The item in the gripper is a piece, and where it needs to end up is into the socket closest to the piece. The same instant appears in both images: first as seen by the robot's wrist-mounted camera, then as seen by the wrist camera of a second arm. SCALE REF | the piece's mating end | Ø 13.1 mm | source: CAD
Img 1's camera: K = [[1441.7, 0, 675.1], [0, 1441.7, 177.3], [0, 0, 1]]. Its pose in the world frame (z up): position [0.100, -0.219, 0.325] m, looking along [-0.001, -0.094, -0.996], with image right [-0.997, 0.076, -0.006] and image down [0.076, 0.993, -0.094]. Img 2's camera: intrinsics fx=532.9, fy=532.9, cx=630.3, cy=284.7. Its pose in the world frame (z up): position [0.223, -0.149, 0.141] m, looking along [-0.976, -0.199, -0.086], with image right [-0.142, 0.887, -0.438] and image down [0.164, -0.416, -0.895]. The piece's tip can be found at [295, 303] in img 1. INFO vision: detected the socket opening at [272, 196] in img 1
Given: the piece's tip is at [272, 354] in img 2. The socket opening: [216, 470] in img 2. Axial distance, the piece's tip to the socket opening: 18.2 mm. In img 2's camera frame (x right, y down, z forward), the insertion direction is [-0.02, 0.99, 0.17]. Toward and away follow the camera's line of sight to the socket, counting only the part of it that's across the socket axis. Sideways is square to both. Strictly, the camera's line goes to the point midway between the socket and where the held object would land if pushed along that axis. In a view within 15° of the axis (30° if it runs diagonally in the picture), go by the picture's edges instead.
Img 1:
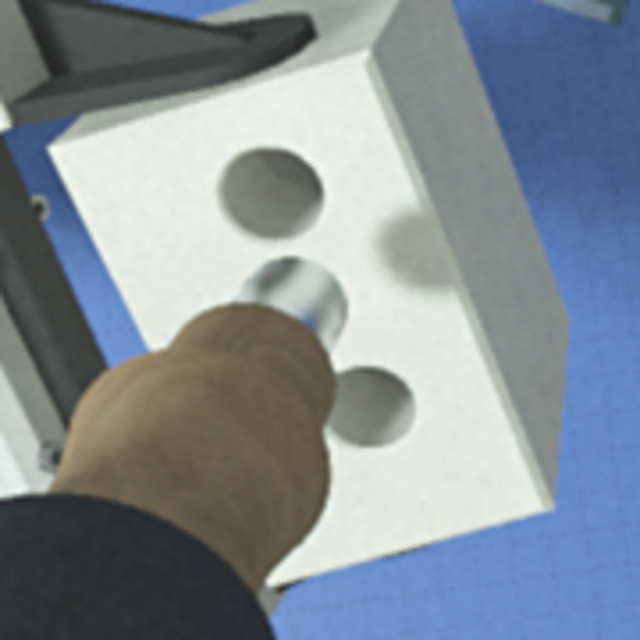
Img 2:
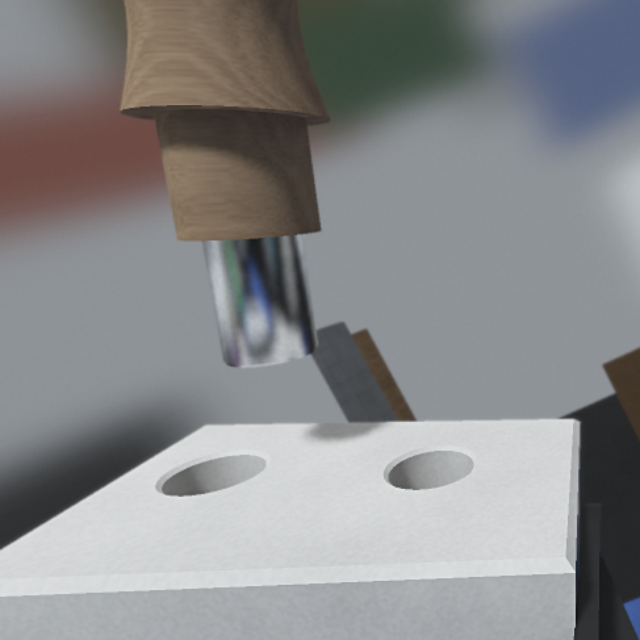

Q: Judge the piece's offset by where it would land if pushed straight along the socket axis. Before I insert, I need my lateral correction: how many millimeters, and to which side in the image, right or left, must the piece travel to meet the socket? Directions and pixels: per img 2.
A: 9 mm, left
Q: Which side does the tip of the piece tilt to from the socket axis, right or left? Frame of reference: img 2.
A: Right
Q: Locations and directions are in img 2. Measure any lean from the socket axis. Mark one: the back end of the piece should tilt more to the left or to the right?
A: right
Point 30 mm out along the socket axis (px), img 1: [211, 299]
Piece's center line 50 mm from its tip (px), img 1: [157, 537]
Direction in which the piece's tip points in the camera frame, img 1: [0.00, -0.33, 0.94]
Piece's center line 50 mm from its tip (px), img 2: [221, 30]
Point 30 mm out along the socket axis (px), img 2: [193, 288]
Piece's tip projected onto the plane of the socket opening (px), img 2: [283, 457]
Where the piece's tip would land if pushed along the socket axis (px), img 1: [325, 242]
